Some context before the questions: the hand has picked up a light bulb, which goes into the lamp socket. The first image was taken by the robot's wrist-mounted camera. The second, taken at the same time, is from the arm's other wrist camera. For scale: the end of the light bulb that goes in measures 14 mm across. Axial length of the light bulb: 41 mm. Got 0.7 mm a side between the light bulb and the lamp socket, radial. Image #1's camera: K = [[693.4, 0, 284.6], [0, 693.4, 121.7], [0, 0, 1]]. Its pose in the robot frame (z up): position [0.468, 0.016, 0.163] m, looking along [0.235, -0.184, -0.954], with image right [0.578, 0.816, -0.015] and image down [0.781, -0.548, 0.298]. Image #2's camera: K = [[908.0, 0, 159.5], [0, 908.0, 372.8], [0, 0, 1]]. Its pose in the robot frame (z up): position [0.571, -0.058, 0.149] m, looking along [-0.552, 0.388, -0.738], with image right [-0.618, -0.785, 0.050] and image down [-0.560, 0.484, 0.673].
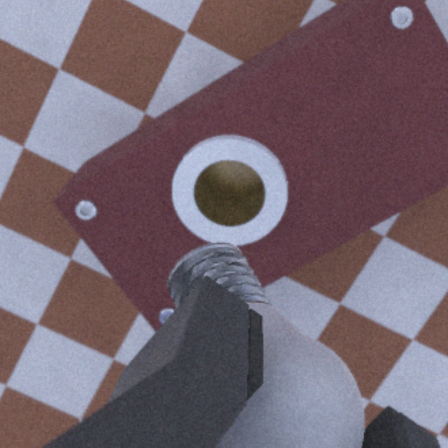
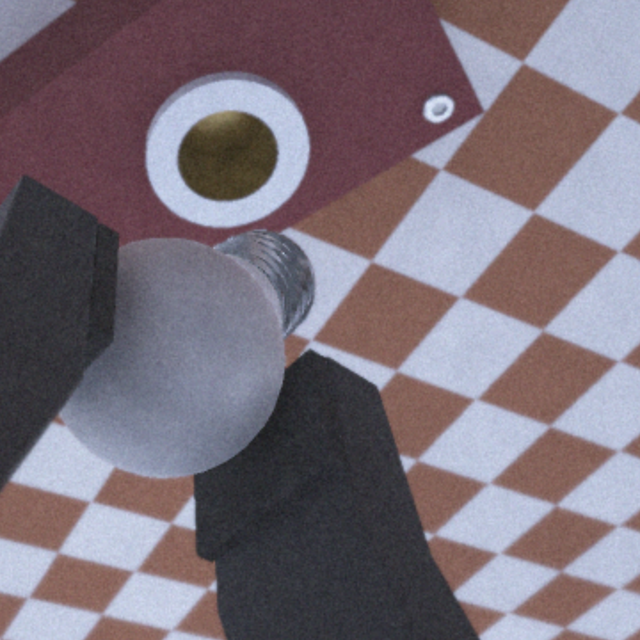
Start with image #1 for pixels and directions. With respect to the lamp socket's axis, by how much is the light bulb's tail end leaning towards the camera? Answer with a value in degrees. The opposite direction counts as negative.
-15
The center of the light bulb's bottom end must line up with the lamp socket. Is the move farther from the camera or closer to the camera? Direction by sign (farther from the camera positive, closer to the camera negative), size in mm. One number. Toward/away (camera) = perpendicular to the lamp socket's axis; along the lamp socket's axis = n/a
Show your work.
Image #1: leading end at (205, 270), lamp socket at (229, 193)
Image #2: leading end at (264, 282), lamp socket at (227, 157)
Let g be the gap along the axis, d the offset away from image #1's camera, and s the offset to the right in image #1
s ≈ -1.1 mm
In image #1 it looks 13.4 mm out along the axis: 0.4 g + 0.91 d + 0.01 s = 13.4
In image #2 it looks 15.7 mm out along the axis: 0.5 g - 0.79 d - 0.36 s = 15.7
Solving: g = 31.8 mm, d = 0.8 mm
Answer: -0.8
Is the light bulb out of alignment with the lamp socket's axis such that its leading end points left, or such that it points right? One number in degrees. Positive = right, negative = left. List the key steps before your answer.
Leading end at (205, 270)
30 mm back along its center line: (284, 425)
If it were straight, that would be at (175, 388)
The difference has a component of 118.0 px right
At about 7.5 px/mm, that's 118.0 / 7.5 = 15.7 mm
Its tail end leans asin(15.7 / 30) = 32° that way, so its leading end points left
Answer: -32
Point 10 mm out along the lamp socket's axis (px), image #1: (224, 213)
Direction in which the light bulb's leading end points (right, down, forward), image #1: [-0.45, -0.57, 0.69]
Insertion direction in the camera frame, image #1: [0.02, -0.30, 0.95]
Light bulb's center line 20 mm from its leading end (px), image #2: (201, 330)
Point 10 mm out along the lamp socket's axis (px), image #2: (235, 192)
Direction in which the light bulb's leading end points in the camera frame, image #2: [0.43, -0.34, 0.83]
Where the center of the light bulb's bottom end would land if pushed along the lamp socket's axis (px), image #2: (236, 155)
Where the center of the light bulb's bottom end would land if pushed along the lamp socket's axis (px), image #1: (223, 195)
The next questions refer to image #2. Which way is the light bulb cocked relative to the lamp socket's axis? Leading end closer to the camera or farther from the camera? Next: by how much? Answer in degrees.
27° farther
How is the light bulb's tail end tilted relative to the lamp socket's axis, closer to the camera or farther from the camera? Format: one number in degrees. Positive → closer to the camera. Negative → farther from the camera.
27
